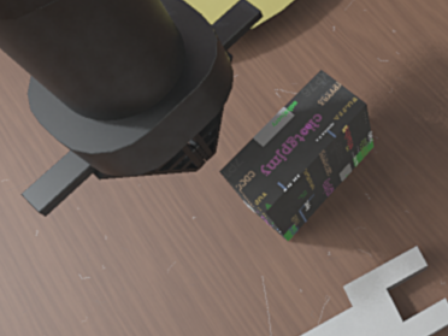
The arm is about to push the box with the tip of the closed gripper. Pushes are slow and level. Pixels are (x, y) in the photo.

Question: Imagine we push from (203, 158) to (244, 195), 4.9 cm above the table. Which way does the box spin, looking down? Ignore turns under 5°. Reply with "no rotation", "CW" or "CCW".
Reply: CCW
